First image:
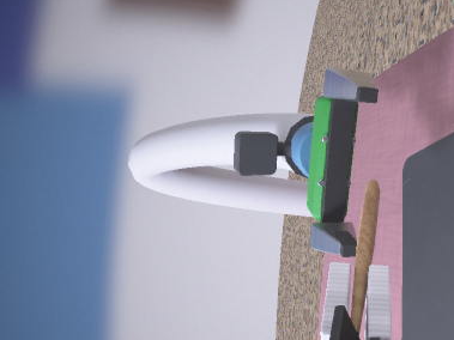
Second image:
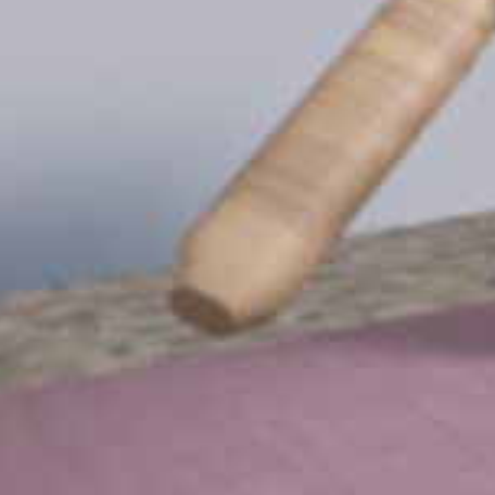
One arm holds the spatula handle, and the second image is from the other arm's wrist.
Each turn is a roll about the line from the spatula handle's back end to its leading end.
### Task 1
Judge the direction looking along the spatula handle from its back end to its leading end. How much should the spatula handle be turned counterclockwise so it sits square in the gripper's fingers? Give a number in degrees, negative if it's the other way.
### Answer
-16

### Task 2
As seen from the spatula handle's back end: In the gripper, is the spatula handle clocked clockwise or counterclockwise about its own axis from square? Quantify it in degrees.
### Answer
Counterclockwise, 16°

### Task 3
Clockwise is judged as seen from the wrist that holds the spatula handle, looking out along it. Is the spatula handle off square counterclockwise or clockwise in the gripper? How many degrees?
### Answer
Counterclockwise, 16°

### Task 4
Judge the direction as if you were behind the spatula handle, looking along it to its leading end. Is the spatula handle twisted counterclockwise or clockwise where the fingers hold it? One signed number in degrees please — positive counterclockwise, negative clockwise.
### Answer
16
